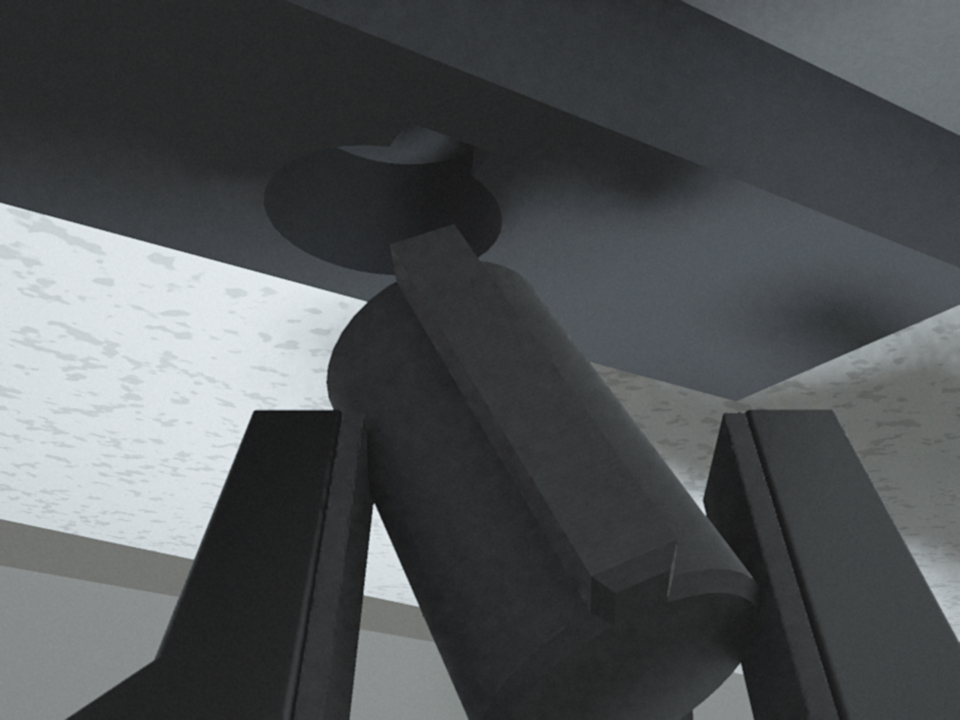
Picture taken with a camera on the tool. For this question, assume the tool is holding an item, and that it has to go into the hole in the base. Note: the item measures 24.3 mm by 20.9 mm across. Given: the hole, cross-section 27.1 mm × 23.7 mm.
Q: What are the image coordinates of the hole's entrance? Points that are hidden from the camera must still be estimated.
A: [384, 218]
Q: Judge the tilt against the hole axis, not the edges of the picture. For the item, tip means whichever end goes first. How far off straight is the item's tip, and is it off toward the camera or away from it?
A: 27°, away from the camera
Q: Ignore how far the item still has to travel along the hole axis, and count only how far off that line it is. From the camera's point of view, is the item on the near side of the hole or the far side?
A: The near side.
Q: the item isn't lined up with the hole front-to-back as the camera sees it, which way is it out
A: forward, toward the camera
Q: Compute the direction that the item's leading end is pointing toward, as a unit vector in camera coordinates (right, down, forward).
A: [-0.39, -0.63, 0.67]
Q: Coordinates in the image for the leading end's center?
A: [436, 351]
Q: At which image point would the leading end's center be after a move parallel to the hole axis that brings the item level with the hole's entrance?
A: [446, 202]
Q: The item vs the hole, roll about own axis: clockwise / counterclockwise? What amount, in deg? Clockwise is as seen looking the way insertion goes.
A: counterclockwise, 28 degrees
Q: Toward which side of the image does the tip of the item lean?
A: Left
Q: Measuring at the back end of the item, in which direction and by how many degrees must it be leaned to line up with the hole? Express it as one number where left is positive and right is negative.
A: +23°
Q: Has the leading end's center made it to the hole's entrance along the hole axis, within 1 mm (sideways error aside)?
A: no
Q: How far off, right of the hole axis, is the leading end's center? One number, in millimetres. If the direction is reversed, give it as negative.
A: 6
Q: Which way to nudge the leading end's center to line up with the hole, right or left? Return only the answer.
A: left
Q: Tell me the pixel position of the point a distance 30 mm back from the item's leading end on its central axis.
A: [595, 623]
